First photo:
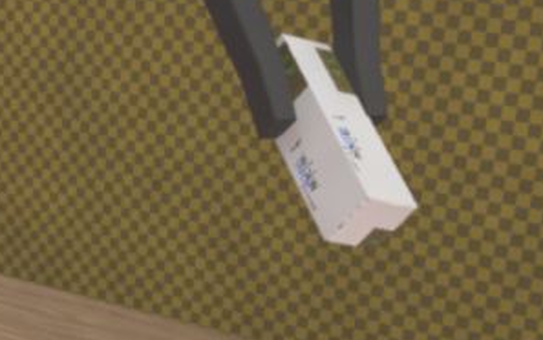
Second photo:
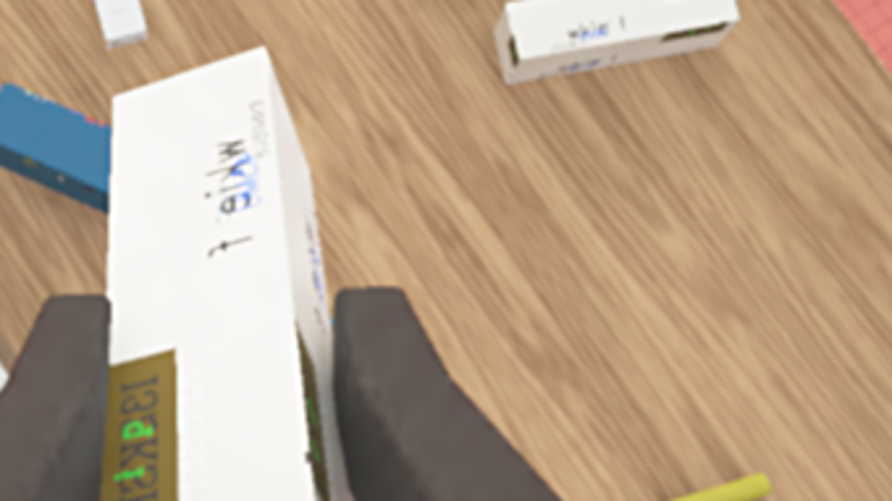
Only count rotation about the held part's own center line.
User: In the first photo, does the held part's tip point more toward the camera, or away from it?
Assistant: Toward
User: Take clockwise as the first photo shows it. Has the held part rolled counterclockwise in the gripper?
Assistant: No
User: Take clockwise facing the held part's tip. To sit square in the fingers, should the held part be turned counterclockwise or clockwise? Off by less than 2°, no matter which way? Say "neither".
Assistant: Counterclockwise
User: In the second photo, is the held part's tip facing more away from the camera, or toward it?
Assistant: Away
